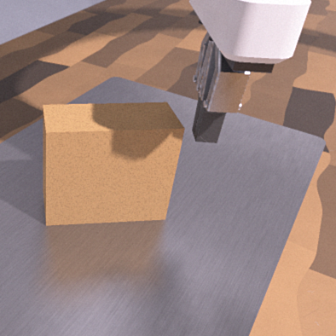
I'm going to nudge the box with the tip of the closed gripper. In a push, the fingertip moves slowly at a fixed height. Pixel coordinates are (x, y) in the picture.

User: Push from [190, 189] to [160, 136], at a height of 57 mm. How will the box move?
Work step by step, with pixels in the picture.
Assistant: In the picture, it goes mostly up.
The center of mass is at [106, 164]. Projected to the push's height, it's at [107, 147].
The push's line passes right of the center of mass.
Pushing up, right of the center of mass, turns it counterclockwise.
Answer: It slides, and turns counterclockwise by about 45° (seen from above).
